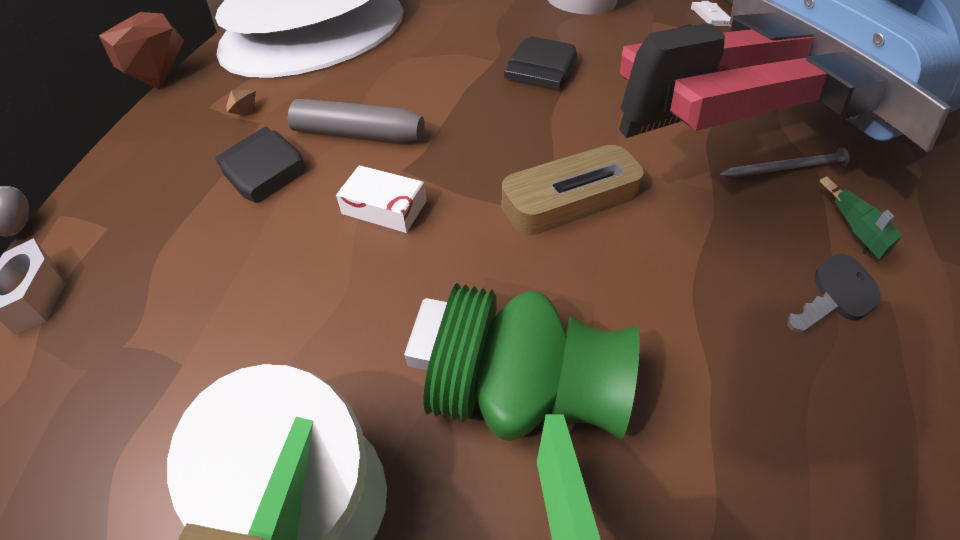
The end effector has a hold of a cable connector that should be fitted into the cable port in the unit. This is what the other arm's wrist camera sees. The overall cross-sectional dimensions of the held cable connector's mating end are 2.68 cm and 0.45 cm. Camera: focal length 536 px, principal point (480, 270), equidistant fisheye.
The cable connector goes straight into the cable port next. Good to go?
Not yet. Tilt the cable connector's back end 4 deg to the left and 7 deg away from the viewer, pivoting on its leading end. Move the cable connector 18.2 mm to the left and 0.7 mm away from the viewer. Then push it straight in.
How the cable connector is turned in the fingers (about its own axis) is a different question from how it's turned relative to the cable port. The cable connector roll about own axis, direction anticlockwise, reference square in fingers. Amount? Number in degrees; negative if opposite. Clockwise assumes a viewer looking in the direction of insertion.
0
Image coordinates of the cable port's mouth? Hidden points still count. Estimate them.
(588, 178)
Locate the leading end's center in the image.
(655, 123)
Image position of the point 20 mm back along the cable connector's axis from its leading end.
(673, 76)
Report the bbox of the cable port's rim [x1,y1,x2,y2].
[551, 164, 623, 193]
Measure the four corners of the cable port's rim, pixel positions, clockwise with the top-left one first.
(551, 184), (615, 164), (623, 172), (558, 193)
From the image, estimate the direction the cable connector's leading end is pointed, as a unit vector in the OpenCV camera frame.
[-0.02, 0.48, 0.88]
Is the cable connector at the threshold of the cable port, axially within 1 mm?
no
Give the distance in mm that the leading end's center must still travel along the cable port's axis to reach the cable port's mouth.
30.4 mm
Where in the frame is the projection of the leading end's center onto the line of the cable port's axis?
(600, 109)
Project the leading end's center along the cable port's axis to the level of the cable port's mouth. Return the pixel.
(637, 191)
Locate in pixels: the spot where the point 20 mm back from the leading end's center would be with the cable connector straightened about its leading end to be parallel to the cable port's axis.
(669, 70)
